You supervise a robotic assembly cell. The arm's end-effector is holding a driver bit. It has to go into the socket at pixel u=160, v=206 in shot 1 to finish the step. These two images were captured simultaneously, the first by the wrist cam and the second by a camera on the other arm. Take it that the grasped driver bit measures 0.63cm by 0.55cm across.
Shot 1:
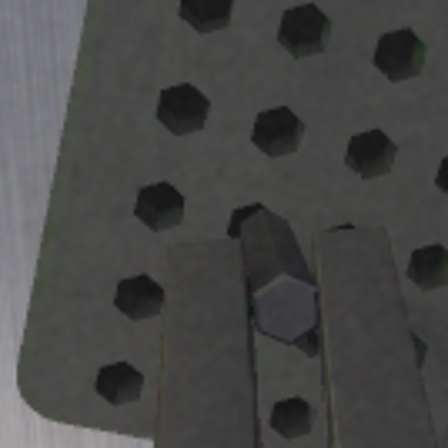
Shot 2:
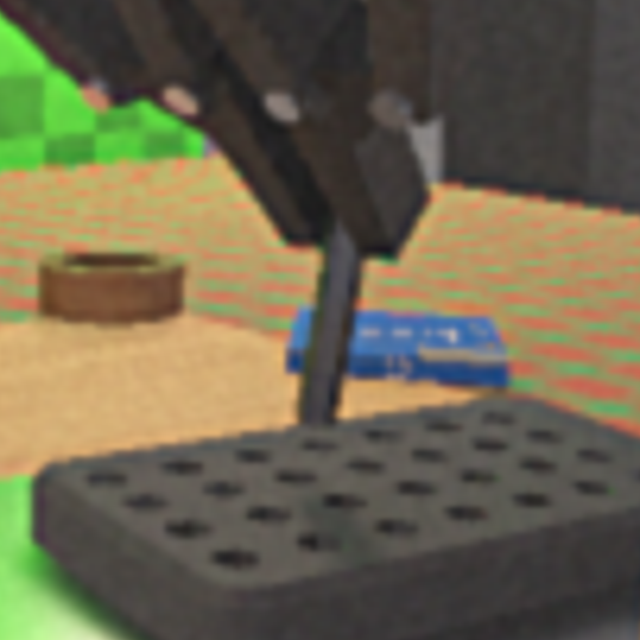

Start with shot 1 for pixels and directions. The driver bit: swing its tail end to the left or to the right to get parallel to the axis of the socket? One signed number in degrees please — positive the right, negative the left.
-1
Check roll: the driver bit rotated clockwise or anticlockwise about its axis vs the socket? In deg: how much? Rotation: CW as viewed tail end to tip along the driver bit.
19° anticlockwise
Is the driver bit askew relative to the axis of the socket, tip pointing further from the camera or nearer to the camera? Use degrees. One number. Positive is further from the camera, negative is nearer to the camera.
+11
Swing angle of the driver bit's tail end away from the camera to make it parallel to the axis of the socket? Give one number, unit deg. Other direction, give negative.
+11
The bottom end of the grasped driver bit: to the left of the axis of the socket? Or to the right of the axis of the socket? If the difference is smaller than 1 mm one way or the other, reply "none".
right
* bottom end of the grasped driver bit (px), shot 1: (264, 234)
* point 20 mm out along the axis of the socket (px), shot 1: (150, 268)
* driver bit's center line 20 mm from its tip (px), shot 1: (274, 268)
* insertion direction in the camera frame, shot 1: [-0.07, -0.38, 0.92]
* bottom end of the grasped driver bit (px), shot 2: (314, 425)
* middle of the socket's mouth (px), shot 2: (253, 455)
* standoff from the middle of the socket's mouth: 7.6 mm
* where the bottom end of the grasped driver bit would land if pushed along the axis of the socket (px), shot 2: (311, 476)
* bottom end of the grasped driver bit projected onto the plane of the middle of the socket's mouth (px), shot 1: (262, 212)
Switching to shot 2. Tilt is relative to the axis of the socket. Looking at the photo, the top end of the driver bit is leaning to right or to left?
right
